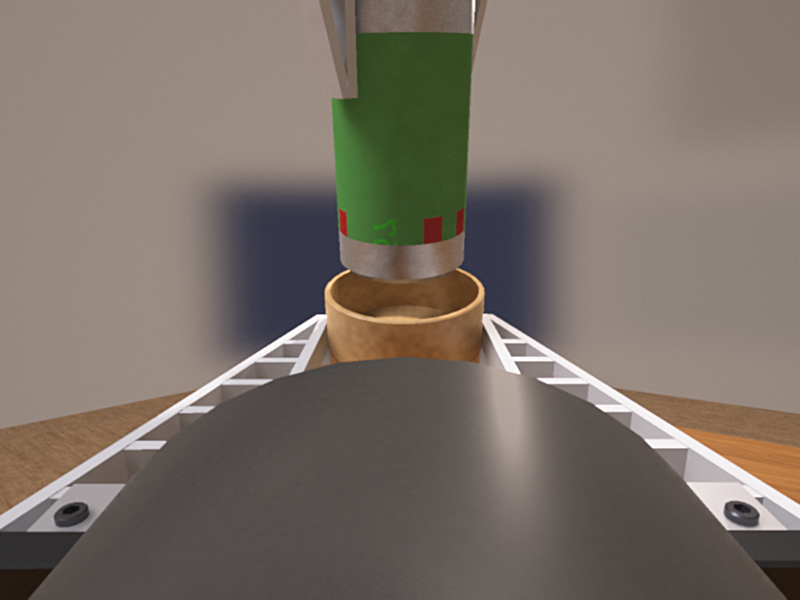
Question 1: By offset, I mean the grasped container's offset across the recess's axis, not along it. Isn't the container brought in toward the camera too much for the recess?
No
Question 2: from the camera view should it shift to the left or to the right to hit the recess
to the right
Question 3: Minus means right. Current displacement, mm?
0.7 mm
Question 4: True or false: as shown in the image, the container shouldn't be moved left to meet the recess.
True
